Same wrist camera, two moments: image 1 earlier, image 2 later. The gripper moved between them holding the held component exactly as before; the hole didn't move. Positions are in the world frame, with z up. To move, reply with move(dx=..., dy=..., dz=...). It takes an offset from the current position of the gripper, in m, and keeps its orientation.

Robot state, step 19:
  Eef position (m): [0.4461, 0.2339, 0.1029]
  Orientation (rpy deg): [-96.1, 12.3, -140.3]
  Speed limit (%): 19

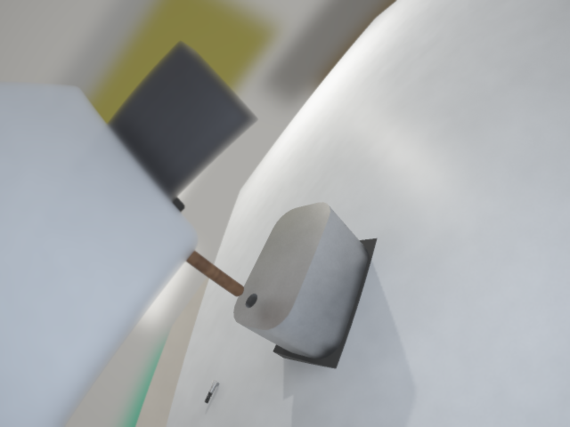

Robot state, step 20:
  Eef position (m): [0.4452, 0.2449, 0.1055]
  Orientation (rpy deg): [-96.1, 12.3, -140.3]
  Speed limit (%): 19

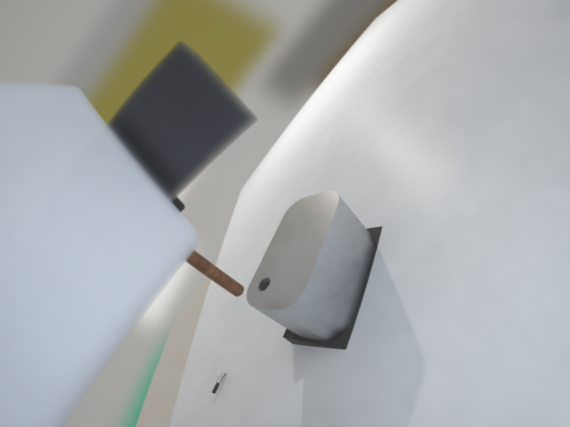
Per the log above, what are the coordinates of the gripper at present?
[0.4452, 0.2449, 0.1055]

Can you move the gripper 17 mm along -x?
move(dx=-0.0170, dy=0.0000, dz=0.0000)

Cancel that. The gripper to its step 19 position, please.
move(dx=0.0009, dy=-0.0110, dz=-0.0026)
